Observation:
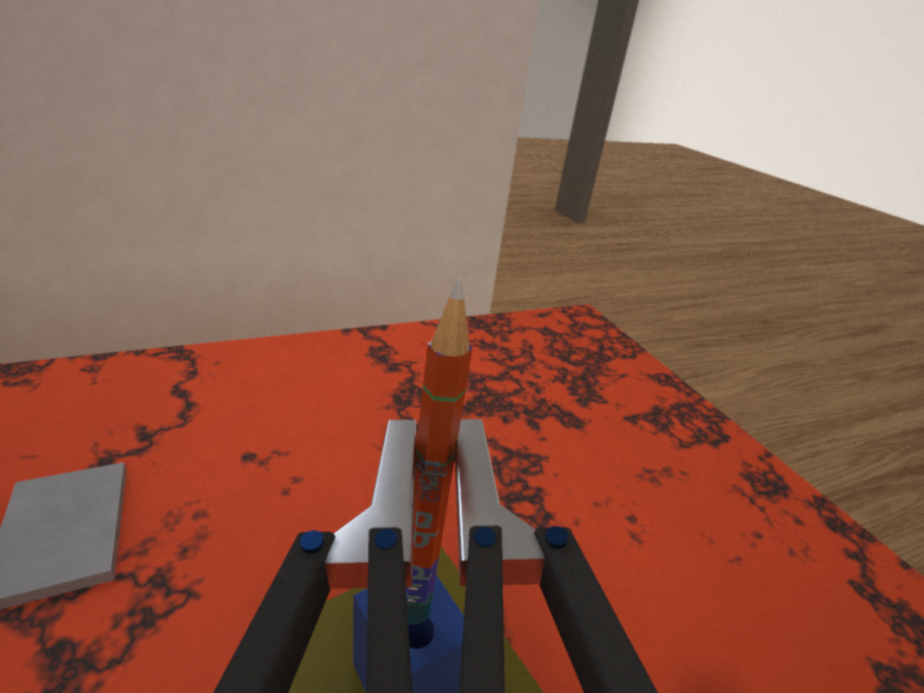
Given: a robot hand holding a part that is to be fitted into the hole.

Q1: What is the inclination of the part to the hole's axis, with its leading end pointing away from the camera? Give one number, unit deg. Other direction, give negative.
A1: -2
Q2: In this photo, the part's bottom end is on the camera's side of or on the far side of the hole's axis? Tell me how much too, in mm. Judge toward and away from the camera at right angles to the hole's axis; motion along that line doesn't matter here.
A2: Far side, 1.4 mm
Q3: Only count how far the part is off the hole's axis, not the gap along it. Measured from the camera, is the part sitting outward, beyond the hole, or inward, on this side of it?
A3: Outward
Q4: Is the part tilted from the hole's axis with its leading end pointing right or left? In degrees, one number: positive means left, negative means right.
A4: +1
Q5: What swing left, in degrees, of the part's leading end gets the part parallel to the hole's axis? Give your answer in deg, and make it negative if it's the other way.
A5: -1
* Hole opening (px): (417, 630)
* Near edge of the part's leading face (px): (412, 623)
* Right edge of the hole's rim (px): (434, 632)
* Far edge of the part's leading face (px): (415, 599)
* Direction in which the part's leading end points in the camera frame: [-0.12, 0.86, 0.50]
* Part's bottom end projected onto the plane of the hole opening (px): (412, 625)
